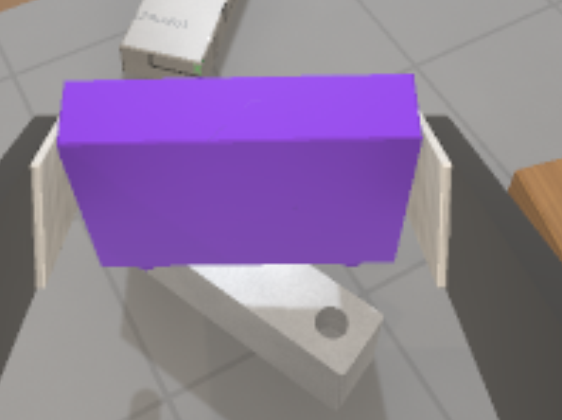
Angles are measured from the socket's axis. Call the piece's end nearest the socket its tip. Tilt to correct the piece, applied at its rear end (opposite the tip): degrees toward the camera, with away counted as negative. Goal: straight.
-6°

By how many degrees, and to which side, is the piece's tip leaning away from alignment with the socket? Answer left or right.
2 degrees, right

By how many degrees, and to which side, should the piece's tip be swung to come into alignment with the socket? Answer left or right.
2 degrees, left

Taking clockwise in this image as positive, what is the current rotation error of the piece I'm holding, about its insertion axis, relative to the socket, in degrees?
-37°
